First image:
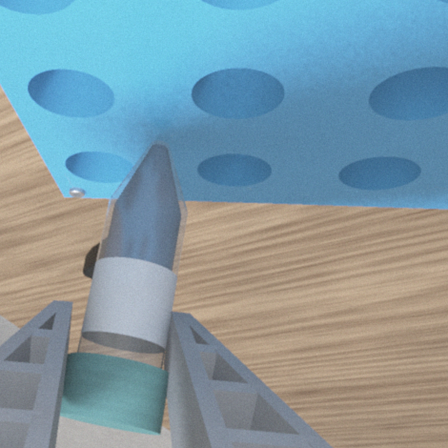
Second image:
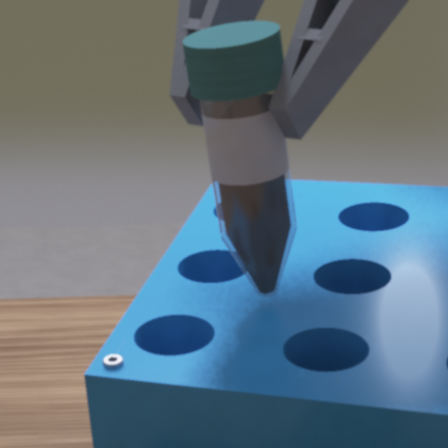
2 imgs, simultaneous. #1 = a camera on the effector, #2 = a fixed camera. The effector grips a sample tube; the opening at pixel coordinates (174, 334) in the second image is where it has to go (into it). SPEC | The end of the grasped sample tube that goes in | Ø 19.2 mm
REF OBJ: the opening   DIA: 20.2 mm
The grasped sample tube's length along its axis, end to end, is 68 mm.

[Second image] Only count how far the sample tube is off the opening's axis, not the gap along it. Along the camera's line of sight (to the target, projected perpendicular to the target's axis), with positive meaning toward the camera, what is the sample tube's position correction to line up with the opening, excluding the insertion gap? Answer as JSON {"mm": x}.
{"mm": 13.2}
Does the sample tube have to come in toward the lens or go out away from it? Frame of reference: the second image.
in
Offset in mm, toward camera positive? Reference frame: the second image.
-13.2 mm
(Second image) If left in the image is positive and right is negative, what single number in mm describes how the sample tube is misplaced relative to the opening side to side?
-24.1 mm
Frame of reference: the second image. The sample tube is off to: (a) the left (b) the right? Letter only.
b
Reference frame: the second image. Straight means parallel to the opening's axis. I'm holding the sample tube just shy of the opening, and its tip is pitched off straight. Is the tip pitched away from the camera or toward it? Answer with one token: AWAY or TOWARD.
TOWARD
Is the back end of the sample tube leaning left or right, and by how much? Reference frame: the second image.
Left, 4°
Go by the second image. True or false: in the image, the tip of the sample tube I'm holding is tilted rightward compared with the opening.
True
